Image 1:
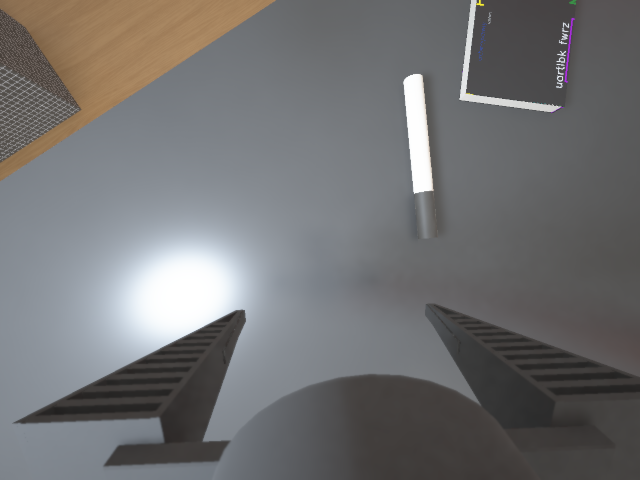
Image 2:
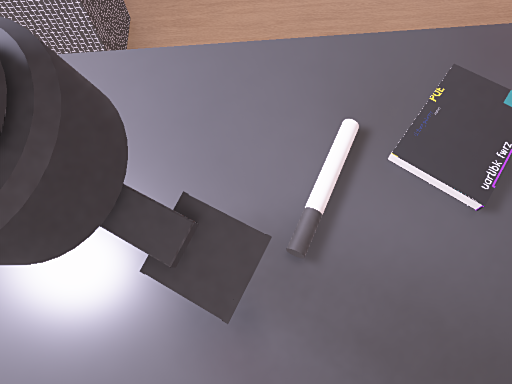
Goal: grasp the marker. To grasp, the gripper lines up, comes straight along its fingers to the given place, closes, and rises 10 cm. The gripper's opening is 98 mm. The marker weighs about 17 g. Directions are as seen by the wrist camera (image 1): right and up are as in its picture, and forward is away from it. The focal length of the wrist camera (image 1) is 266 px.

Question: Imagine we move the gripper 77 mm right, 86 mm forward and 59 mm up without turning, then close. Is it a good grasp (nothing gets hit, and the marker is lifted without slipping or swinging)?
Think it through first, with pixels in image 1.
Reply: Open fingertips: (361, 219) and (473, 216)
Their height above the table: 10 mm
Way in: clear.
The fingers overlap it by 8 mm from their tips.
Width at the pads: 15 mm
Once gripped, the pads press on it about 10° from head-on.
Weight: about 17 g
Center of mass: (420, 159)
The pads can hold that.
Answer: Yes

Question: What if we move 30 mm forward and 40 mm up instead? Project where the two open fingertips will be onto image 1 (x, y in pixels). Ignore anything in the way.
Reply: (258, 240) and (407, 236)

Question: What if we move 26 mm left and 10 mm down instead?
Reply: (197, 333) and (377, 327)
